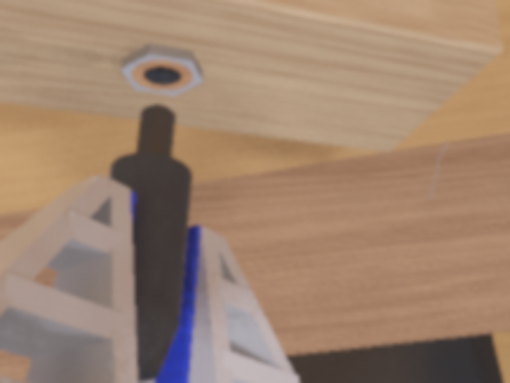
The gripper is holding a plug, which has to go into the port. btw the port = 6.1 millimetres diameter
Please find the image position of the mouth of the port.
[162, 75]
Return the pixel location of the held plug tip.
[158, 110]
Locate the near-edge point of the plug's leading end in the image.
[159, 104]
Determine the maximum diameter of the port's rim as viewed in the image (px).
39 px
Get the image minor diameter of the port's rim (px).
19 px
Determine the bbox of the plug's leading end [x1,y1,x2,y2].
[146, 103, 171, 117]
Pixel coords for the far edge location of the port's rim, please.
[162, 85]
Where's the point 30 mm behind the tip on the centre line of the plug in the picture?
[137, 292]
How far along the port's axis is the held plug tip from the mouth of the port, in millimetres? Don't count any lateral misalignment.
6.5 mm
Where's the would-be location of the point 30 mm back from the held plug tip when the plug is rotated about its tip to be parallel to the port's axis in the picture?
[155, 298]
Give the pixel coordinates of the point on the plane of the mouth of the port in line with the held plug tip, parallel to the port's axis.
[159, 74]
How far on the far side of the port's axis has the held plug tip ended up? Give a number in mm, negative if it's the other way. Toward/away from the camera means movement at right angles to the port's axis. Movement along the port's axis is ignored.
-0.5
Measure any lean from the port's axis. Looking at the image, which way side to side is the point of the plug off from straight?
Right
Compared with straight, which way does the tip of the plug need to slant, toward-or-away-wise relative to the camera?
Toward the camera
